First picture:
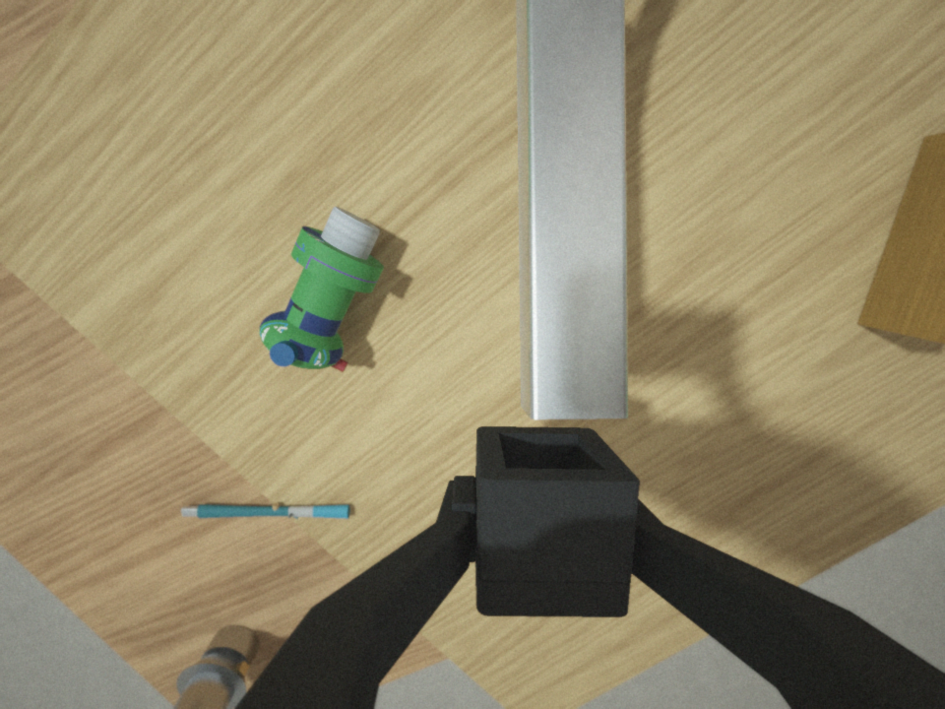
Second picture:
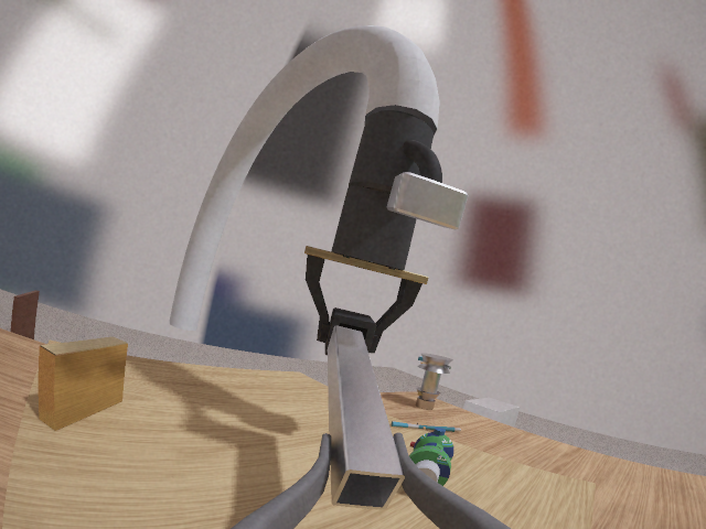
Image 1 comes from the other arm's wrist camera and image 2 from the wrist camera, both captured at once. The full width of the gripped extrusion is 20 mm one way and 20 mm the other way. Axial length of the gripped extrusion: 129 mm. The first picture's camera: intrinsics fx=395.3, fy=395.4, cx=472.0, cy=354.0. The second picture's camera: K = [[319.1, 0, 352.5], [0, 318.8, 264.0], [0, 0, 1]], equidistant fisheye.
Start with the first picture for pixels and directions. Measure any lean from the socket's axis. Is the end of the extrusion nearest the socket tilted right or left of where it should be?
right

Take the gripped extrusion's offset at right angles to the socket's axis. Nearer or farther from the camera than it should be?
farther

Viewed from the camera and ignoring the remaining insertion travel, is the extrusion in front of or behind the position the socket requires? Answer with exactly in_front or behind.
behind

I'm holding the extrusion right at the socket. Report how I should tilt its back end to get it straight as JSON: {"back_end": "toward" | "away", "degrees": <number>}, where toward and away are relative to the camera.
{"back_end": "toward", "degrees": 8}

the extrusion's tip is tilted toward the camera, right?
yes

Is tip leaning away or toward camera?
toward

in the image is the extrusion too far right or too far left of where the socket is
too far right

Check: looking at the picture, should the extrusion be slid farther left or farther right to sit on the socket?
Farther left

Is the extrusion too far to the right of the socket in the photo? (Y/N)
Y
